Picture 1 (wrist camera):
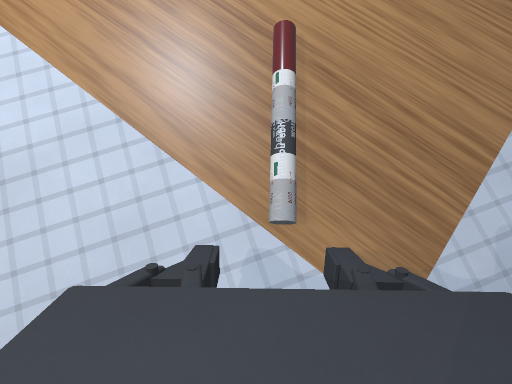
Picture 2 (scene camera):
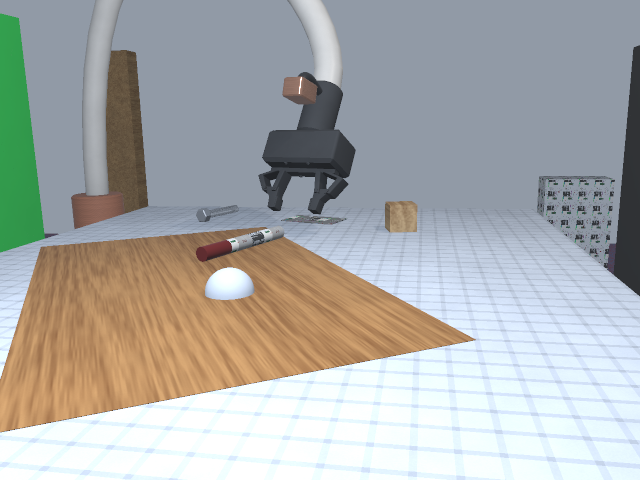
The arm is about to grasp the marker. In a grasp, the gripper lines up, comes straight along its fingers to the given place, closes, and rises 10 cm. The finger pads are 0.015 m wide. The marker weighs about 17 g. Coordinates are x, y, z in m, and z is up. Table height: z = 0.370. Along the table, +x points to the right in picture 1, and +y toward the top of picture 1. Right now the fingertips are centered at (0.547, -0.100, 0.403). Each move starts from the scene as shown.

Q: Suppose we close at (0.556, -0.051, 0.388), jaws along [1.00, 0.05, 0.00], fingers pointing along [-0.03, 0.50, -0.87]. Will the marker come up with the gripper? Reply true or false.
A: false

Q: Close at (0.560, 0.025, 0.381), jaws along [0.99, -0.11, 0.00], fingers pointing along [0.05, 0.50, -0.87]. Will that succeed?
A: Yes

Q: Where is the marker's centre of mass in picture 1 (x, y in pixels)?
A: (283, 115)

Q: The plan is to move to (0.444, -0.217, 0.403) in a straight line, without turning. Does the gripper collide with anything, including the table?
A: Yes

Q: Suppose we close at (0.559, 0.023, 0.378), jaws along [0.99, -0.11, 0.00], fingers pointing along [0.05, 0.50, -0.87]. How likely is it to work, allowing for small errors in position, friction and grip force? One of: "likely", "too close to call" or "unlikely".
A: likely

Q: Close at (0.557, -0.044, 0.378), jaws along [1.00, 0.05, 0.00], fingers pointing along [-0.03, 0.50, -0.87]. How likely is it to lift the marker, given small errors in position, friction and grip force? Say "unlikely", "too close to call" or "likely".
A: likely
